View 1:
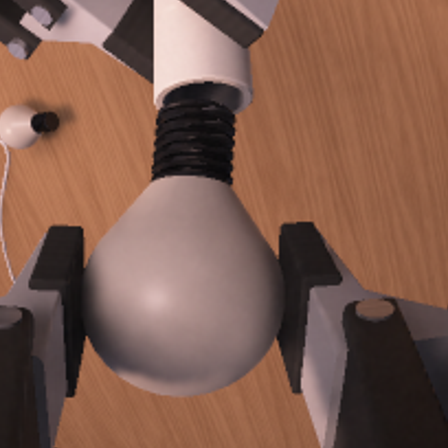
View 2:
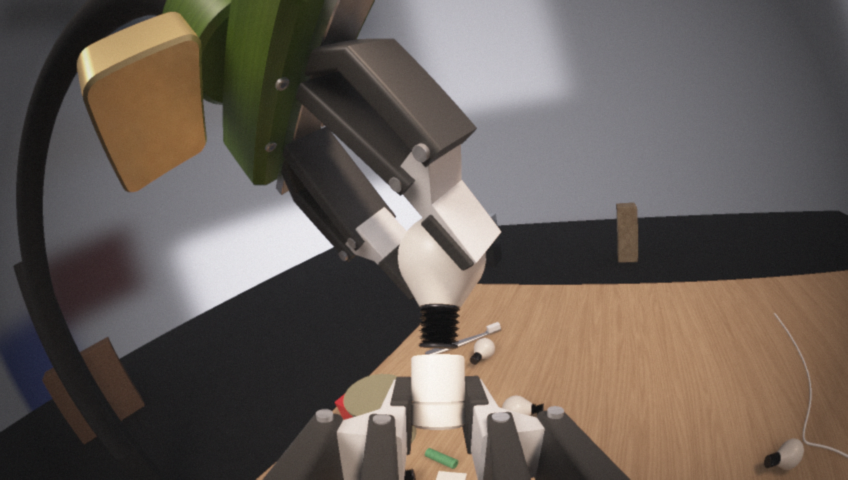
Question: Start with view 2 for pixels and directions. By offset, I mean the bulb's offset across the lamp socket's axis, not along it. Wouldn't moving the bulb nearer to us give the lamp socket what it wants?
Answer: No
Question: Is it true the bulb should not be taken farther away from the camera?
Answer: No
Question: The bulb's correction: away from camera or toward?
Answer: Away from the camera.
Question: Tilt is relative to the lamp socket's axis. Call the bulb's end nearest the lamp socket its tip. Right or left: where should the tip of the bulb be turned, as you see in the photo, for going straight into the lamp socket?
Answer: right
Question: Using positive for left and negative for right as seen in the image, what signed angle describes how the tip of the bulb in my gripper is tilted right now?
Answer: 3°
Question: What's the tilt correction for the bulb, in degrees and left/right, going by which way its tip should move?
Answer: 3° right
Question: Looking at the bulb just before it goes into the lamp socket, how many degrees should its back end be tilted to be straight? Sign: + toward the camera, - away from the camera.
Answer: -4°
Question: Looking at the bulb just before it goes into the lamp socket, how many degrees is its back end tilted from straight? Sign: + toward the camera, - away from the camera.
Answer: +4°
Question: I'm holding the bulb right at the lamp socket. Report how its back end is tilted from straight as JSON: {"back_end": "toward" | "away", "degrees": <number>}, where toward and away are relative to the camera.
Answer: {"back_end": "toward", "degrees": 4}
